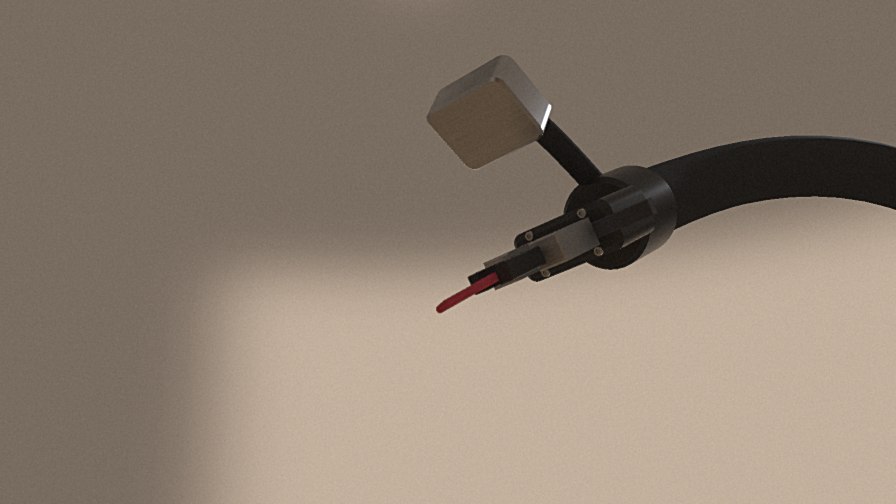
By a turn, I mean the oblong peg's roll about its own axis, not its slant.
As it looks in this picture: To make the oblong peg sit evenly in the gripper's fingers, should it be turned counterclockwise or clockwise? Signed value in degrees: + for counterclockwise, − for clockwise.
-15

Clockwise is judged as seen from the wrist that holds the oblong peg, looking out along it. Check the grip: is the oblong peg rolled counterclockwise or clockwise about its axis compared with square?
clockwise
